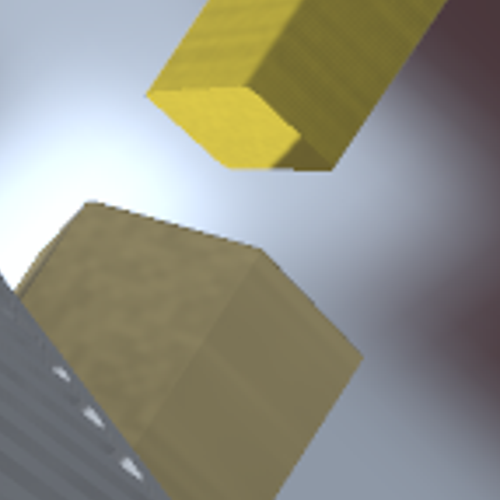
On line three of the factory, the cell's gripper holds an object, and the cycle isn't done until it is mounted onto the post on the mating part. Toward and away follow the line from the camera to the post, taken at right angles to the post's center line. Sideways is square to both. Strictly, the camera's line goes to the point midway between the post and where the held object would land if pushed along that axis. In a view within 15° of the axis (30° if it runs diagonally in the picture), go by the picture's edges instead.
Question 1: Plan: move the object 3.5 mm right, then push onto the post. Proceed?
No. That move goes the wrong way. Tilt the object's tail end 7° farther from the camera, pivoting on its leading end. Shift the object 3.5 mm left. Then push it straight on.

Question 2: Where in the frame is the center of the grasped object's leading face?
[190, 297]

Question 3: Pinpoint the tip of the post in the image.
[236, 130]

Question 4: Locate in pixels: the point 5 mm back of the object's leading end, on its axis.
[151, 357]

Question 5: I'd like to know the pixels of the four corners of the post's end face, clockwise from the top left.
[141, 92], [248, 85], [337, 171], [226, 169]

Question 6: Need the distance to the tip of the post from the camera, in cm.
10.5 cm

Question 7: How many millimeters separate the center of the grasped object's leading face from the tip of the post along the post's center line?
11.4 mm

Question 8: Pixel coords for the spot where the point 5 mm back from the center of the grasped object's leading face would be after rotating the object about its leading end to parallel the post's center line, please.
[148, 359]

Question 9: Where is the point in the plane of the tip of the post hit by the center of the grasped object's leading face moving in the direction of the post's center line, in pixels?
[285, 155]
